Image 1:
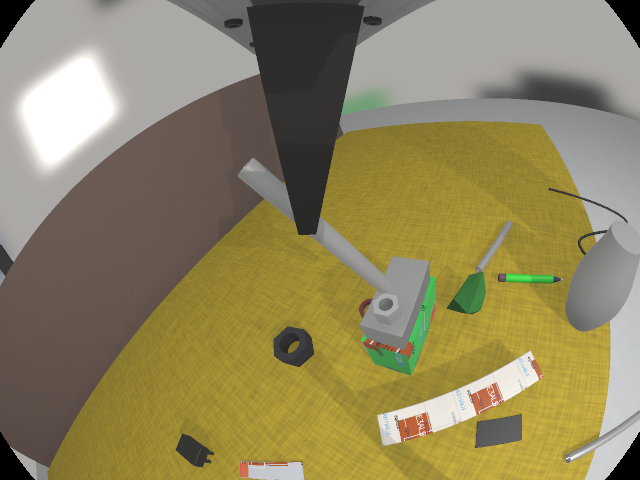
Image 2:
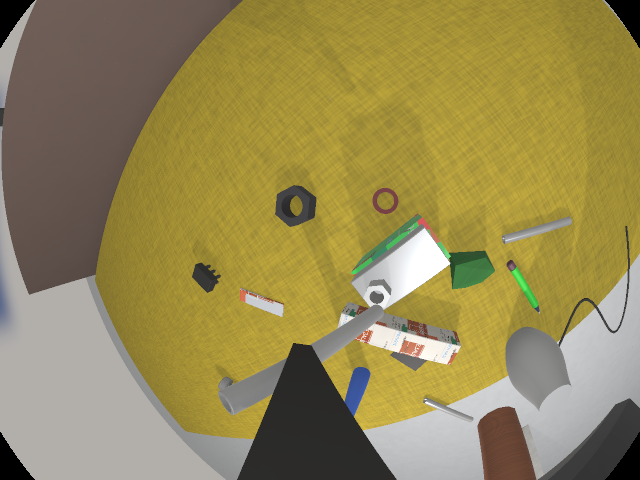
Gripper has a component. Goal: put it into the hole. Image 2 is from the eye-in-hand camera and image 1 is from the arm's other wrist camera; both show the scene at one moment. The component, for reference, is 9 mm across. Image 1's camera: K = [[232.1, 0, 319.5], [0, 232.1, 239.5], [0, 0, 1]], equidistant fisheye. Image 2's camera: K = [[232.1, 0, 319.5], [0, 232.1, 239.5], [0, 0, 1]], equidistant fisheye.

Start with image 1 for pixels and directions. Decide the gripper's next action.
Swing the component's rear end 20° to the right and 2° away from the viewer, pivoting on its tip. Shift the component 3 mm to the left. Then guide it straight in.
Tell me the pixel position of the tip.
(385, 286)
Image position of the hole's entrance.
(385, 304)
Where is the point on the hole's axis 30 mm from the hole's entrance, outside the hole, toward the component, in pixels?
(376, 275)
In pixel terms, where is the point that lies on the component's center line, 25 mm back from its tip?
(361, 265)
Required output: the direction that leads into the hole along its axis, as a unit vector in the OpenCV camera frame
[0.37, 0.73, 0.58]
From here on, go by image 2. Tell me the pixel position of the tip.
(377, 311)
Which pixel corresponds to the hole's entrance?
(376, 297)
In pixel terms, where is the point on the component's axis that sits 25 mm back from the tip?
(354, 327)
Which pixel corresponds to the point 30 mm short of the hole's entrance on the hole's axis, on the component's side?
(370, 318)
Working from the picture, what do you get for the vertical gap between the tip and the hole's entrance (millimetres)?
19 mm
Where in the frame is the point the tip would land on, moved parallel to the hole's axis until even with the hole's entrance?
(380, 299)
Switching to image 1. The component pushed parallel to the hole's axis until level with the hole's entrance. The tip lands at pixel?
(390, 303)
